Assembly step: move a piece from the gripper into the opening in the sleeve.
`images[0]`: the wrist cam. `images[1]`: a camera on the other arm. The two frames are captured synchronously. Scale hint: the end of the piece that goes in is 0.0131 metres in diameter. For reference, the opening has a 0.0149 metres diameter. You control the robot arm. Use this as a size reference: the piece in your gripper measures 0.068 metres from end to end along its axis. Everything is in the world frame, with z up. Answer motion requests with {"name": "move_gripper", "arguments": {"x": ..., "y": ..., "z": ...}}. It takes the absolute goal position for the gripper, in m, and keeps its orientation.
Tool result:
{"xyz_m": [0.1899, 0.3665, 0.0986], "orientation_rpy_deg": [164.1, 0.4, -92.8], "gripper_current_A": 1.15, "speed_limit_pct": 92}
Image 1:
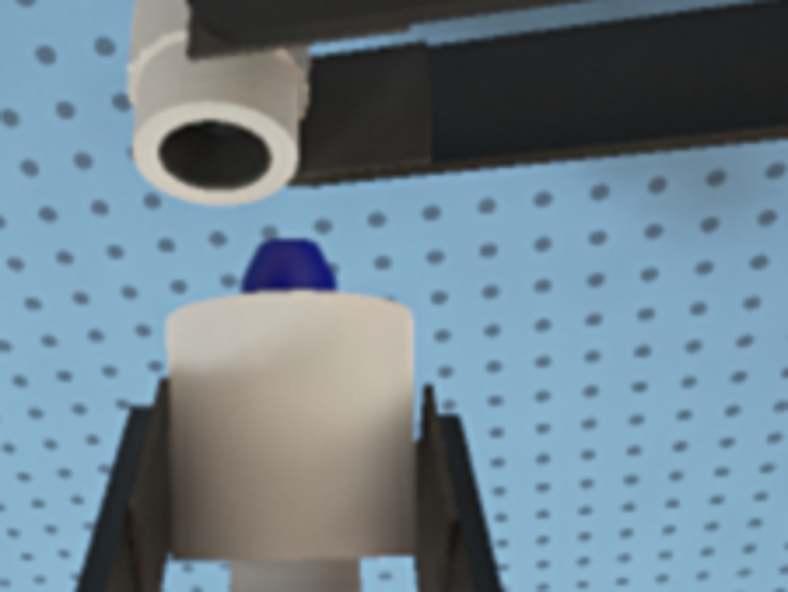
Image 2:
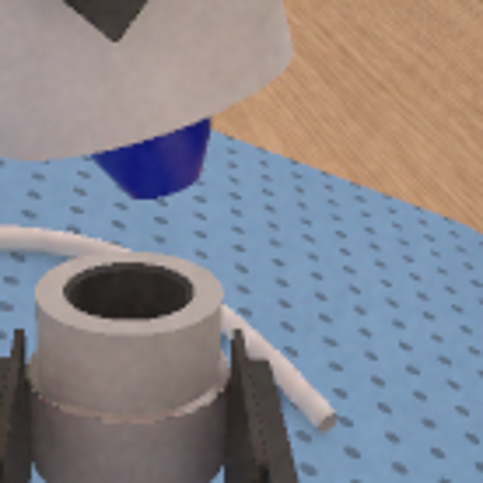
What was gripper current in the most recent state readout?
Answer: 1.15 A
